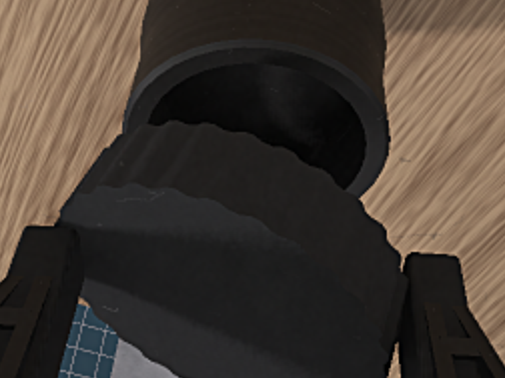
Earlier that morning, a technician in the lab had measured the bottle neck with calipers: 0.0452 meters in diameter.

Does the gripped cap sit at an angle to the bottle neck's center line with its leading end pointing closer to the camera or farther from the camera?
Closer
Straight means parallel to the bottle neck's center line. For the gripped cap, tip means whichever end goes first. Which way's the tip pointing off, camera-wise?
Toward the camera.
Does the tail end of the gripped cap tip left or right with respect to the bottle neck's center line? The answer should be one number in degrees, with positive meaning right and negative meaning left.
-18
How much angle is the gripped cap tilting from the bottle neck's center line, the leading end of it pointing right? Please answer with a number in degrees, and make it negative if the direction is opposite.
18
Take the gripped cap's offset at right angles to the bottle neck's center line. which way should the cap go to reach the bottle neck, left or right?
right
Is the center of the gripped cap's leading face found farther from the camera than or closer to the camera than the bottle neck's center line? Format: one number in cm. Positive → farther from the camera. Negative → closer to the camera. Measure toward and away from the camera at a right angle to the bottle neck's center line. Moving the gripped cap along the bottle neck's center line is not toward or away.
0.28
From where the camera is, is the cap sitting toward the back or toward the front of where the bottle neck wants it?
back
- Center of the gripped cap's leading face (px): (242, 244)
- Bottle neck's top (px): (255, 147)
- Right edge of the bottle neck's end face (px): (383, 157)
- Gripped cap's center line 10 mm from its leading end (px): (214, 303)
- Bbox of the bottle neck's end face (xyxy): [126, 48, 385, 230]
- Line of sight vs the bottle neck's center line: 47°
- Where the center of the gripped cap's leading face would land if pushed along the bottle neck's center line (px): (249, 158)
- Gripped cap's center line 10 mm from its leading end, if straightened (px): (237, 305)
